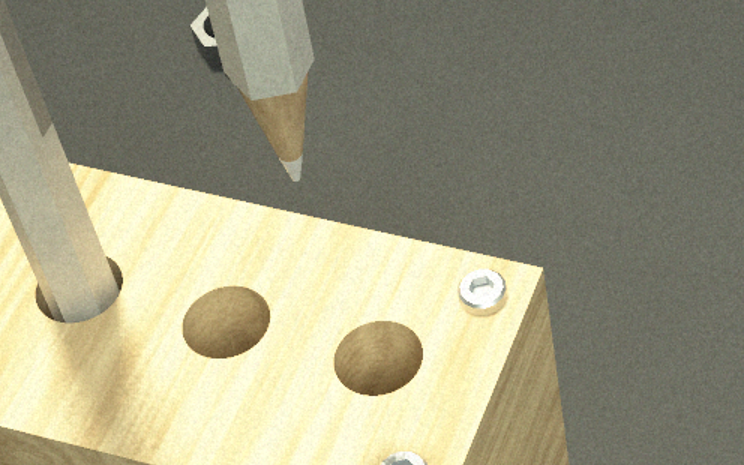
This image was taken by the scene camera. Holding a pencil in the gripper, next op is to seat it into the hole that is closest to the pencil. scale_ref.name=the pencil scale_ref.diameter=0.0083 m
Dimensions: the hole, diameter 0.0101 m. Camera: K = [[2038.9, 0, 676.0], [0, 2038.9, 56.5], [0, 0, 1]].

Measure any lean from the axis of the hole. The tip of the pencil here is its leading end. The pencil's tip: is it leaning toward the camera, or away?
away

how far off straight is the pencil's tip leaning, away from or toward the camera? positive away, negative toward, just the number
+2°

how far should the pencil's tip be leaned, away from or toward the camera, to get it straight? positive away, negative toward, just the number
-2°

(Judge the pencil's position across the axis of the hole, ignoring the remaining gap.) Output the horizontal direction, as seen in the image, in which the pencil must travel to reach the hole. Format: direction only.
right

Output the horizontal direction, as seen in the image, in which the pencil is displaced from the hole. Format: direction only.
left

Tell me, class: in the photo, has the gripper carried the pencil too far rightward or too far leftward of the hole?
It has carried it too far leftward.

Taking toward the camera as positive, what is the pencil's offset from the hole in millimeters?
2 mm

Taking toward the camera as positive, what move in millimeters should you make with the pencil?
-2 mm

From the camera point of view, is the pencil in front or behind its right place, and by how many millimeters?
In front, 2 mm
